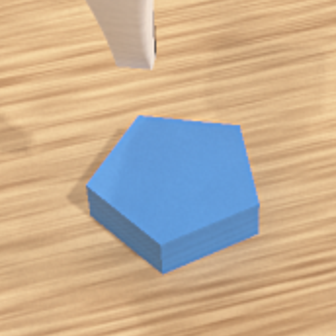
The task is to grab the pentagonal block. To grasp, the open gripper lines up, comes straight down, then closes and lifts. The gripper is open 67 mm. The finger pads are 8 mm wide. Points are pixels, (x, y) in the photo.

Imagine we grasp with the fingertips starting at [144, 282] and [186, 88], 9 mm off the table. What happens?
It's held firmly, and lifts cleanly.
